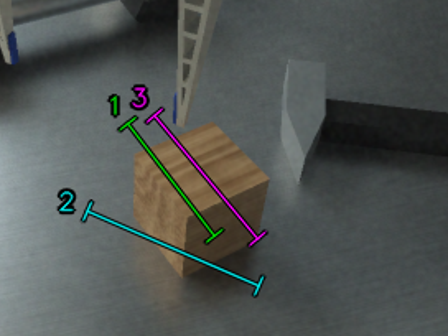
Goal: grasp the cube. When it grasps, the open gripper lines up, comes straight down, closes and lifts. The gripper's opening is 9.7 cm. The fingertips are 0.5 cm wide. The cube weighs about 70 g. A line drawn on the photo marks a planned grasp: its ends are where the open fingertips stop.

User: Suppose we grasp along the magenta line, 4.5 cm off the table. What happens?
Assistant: It's held firmly, and lifts cleanly.
